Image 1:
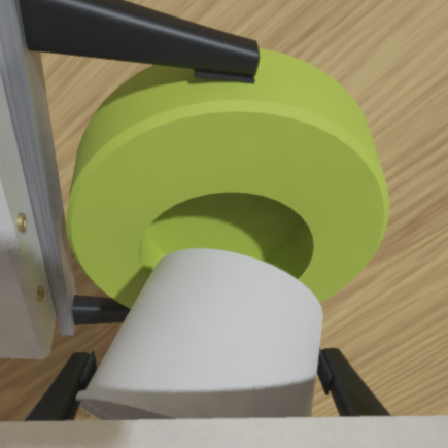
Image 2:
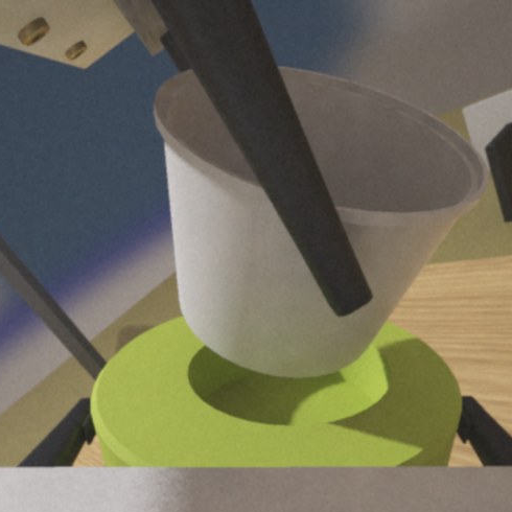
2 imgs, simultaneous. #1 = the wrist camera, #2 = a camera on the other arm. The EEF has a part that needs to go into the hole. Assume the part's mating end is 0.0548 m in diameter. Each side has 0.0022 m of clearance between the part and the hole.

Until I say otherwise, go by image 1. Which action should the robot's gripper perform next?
Swing the part's back end 19° right and 8° toward the camera, pivoting on its leading end. Shift the part 2.6 mm left and 2.1 mm away from the camera. Then push it straight in.
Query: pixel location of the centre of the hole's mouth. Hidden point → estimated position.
[225, 258]
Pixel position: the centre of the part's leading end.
[235, 299]
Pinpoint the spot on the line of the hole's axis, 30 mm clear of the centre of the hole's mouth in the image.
[229, 334]
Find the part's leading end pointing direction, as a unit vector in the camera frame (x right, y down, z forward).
[0.31, -0.89, 0.33]
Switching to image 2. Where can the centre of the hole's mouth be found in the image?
[288, 364]
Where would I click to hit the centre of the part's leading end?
[278, 303]
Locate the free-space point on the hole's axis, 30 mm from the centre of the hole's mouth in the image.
[289, 265]
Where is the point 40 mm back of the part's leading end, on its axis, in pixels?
[316, 160]
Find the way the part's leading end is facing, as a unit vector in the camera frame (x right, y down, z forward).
[-0.17, 0.65, 0.74]
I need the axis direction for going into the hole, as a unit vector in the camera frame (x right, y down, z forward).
[0.02, 0.86, 0.52]
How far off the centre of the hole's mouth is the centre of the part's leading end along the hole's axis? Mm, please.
18.7 mm
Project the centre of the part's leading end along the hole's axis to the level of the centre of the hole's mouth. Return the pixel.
[278, 361]
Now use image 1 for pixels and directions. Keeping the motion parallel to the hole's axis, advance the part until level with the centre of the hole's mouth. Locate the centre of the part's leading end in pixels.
[232, 254]
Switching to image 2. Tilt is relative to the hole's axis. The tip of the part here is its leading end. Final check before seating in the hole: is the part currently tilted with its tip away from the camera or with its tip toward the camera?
It is tilted with its tip 17° away from the camera.
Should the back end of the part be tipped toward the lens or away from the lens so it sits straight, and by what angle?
Away from the lens, 17°
